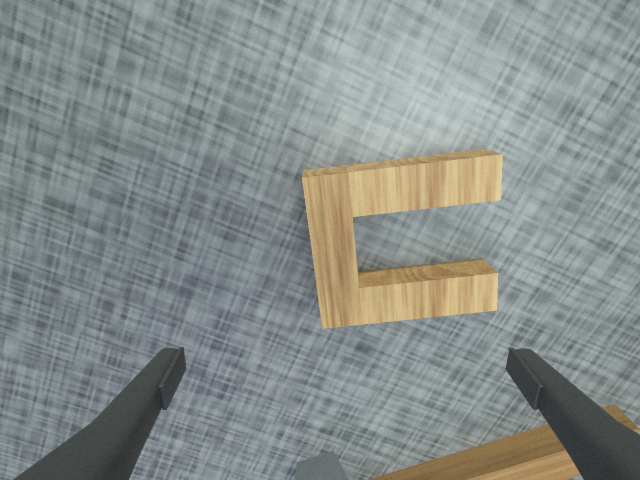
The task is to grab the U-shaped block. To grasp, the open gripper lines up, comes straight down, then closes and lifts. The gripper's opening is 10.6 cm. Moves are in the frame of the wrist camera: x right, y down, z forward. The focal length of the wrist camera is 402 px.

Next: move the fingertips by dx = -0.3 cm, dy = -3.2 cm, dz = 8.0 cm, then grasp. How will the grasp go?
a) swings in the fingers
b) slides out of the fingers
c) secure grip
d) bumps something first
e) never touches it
e
